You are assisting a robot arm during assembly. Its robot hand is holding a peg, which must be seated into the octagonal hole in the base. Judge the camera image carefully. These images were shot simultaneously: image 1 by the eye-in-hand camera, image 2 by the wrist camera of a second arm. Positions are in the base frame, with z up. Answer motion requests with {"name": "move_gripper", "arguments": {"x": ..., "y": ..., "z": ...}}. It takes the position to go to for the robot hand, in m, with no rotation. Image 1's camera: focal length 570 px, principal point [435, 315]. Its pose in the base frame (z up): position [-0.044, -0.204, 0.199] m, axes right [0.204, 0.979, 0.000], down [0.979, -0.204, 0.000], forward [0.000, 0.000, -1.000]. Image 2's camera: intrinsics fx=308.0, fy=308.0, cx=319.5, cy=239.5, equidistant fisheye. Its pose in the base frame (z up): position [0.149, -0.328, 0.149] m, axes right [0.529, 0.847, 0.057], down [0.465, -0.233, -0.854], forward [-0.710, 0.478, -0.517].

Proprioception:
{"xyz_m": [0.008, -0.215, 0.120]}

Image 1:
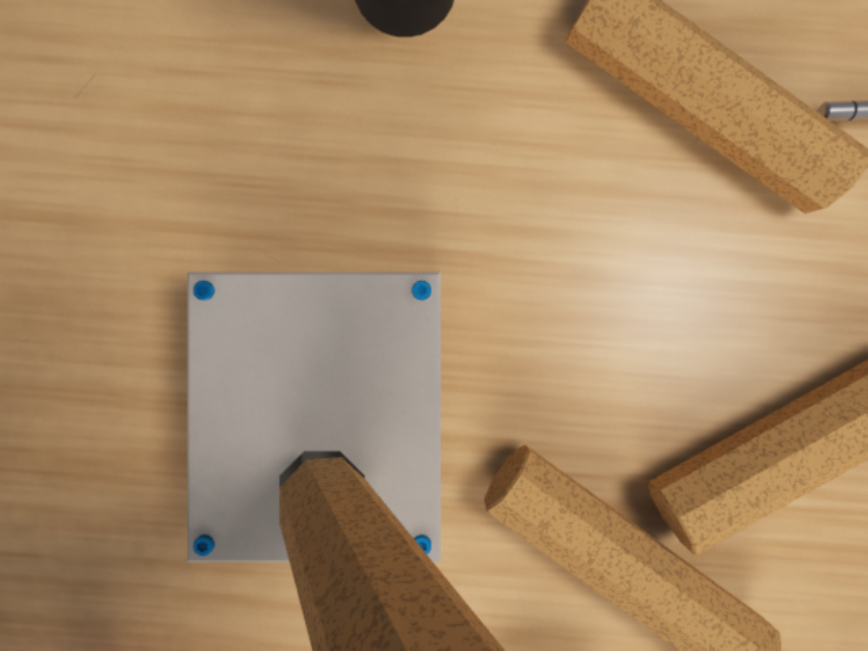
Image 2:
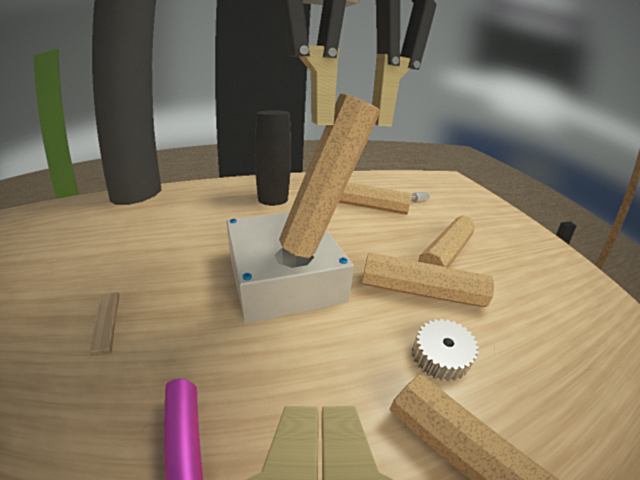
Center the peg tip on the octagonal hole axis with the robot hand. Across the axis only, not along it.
{"name": "move_gripper", "arguments": {"x": 0.008, "y": -0.217, "z": 0.120}}
